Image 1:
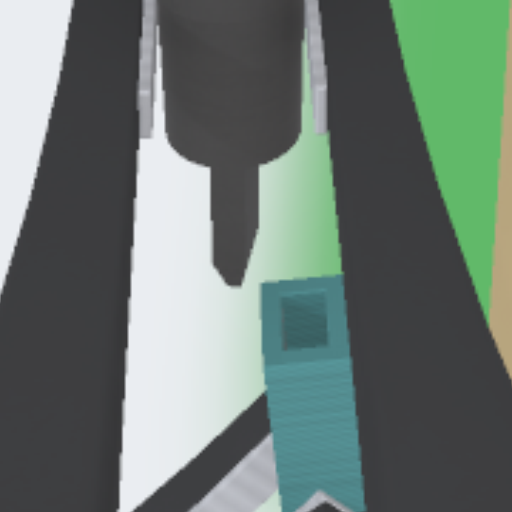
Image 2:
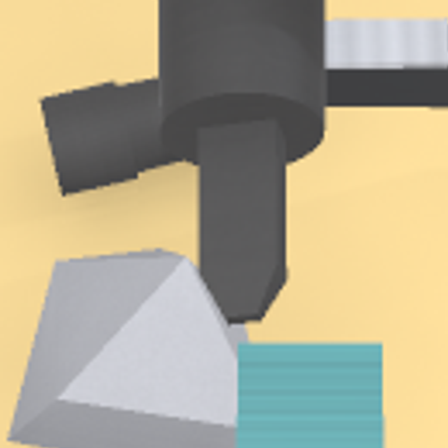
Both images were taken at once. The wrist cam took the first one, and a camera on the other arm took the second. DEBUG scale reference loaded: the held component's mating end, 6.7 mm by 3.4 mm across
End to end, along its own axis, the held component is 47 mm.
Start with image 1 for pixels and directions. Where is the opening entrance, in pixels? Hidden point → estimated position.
(304, 318)
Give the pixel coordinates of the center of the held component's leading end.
(236, 277)
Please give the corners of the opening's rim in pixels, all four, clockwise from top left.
(280, 294), (324, 290), (328, 344), (283, 348)
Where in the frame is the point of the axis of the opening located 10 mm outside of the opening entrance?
(294, 233)
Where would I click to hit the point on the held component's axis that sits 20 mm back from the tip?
(233, 104)
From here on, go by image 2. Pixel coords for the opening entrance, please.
(310, 360)
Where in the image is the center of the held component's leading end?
(242, 319)
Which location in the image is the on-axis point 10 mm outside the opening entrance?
(310, 248)
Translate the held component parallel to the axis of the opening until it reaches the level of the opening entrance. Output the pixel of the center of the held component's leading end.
(242, 333)
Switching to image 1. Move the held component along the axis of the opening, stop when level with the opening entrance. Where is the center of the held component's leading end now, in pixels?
(238, 287)
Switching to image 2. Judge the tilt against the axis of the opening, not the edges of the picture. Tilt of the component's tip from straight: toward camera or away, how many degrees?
Toward, 5°
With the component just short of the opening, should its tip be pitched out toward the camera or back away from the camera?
Back away from the camera
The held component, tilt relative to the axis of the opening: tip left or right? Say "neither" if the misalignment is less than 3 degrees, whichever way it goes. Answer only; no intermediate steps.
neither
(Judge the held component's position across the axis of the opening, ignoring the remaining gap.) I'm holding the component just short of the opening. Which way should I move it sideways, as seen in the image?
Right.
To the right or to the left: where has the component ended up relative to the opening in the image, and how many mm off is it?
To the left, 5.6 mm
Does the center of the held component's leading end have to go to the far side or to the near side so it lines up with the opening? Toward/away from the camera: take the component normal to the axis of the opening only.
far side
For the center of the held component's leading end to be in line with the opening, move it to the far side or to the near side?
far side
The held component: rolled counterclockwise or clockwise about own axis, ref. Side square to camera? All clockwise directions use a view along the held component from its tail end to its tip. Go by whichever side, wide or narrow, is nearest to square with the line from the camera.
clockwise
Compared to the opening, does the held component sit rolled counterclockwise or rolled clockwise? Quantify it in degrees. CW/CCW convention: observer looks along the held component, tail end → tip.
12 degrees clockwise
